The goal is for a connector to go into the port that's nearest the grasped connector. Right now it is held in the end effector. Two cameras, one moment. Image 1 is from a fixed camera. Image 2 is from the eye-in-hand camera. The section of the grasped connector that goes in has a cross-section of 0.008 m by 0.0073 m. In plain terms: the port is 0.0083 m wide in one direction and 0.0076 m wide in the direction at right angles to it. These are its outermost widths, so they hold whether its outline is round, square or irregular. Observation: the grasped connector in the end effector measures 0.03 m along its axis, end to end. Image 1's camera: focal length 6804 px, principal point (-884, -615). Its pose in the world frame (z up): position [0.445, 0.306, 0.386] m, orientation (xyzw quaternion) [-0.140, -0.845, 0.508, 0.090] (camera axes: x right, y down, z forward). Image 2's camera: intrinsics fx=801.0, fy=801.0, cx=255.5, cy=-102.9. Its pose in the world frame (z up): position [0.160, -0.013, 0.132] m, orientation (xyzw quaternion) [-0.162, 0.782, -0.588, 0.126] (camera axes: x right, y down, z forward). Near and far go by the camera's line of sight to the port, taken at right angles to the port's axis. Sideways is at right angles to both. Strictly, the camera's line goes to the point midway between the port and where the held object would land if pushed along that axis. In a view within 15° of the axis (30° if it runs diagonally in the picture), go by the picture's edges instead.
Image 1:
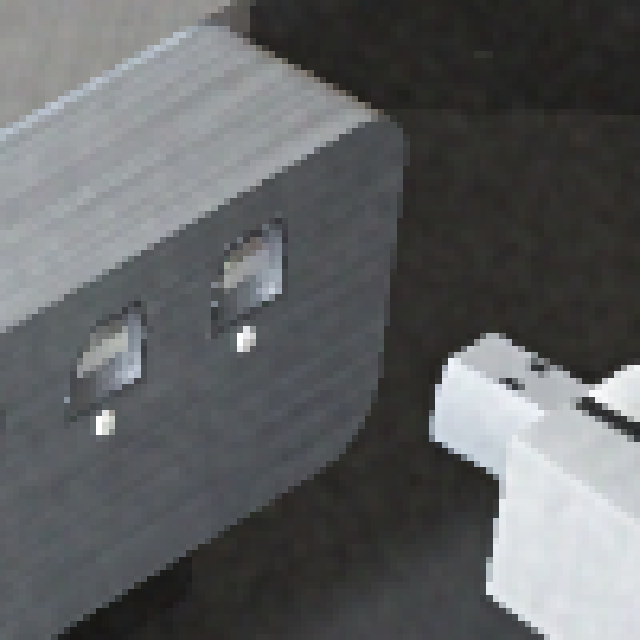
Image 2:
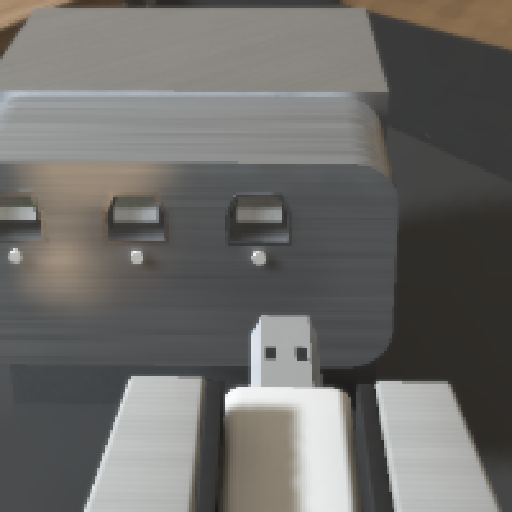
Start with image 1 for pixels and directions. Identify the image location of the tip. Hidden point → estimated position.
(464, 380)

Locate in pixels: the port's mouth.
(250, 274)

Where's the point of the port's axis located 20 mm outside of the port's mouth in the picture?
(441, 382)

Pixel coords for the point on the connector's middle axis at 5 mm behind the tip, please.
(513, 408)

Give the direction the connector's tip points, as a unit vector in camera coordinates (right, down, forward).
[-0.67, -0.36, 0.65]

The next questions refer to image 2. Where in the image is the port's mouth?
(259, 219)

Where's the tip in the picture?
(284, 338)

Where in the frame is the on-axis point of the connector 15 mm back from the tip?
(287, 456)

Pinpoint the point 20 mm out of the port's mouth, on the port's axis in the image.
(256, 329)

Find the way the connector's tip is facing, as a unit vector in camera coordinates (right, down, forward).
[0.01, -0.28, 0.96]

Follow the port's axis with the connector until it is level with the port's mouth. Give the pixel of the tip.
(282, 227)

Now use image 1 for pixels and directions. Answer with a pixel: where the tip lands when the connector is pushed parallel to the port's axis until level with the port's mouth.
(274, 273)

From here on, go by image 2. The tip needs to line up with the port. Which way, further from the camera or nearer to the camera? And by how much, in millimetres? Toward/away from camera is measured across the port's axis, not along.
Nearer, 1.5 mm

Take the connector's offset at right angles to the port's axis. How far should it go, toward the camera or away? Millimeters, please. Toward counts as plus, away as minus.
+1.5 mm

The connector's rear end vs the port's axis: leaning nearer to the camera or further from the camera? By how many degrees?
0 deg

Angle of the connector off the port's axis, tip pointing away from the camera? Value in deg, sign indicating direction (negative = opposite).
0
